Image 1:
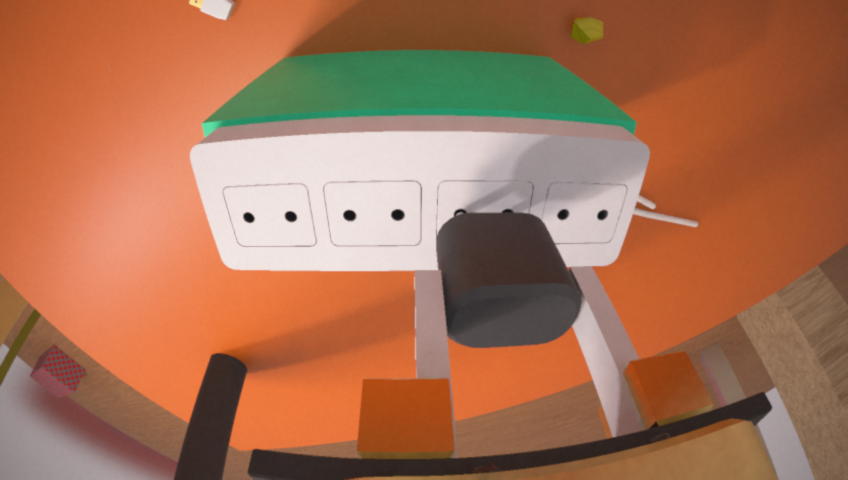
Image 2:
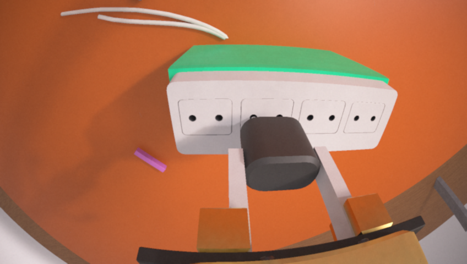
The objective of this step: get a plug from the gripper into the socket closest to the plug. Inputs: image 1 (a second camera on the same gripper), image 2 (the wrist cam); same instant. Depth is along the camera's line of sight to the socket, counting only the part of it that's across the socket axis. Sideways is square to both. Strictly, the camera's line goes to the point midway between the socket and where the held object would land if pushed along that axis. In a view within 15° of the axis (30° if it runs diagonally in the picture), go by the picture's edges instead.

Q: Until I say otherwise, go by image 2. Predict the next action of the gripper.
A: It's lined up and straight, so guide it straight in.
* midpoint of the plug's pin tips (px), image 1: [484, 216]
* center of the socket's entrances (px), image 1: [484, 214]
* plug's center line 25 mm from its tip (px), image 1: [496, 255]
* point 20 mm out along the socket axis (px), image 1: [493, 244]
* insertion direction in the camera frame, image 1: [-0.01, -0.57, 0.82]
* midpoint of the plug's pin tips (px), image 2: [266, 119]
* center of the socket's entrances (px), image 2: [266, 117]
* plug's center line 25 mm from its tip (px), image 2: [273, 140]
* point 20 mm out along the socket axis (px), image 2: [271, 134]
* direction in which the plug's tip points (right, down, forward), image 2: [-0.01, -0.57, 0.82]
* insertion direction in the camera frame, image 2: [-0.01, -0.57, 0.82]
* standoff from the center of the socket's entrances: 1.7 mm
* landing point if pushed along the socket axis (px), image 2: [266, 117]
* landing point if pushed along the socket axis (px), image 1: [484, 214]
